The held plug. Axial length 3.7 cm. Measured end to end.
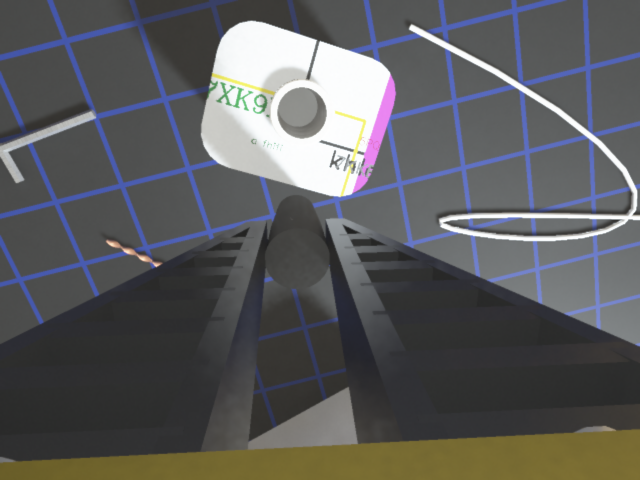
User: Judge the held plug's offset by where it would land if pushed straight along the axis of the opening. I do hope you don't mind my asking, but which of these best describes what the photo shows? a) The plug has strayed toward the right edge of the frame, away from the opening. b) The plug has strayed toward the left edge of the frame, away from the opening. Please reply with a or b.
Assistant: b
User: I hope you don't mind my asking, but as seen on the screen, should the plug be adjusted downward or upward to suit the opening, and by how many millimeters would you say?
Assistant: Upward, 29 mm
